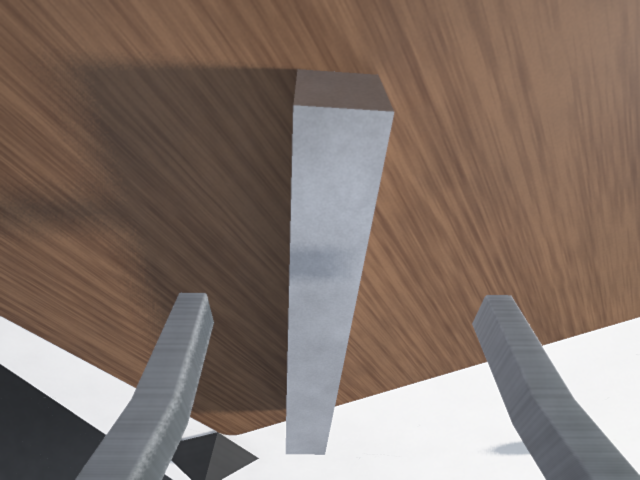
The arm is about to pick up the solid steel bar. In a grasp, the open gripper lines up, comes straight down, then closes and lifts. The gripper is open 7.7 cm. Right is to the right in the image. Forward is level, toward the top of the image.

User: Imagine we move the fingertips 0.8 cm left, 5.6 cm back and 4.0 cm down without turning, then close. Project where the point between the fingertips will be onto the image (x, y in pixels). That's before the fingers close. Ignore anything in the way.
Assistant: (317, 319)

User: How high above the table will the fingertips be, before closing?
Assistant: 0.8 cm

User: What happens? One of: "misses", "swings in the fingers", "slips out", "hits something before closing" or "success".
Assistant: success

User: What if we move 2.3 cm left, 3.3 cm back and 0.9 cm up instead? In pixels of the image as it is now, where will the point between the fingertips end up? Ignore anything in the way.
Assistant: (273, 397)

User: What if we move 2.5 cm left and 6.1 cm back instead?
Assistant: (274, 409)
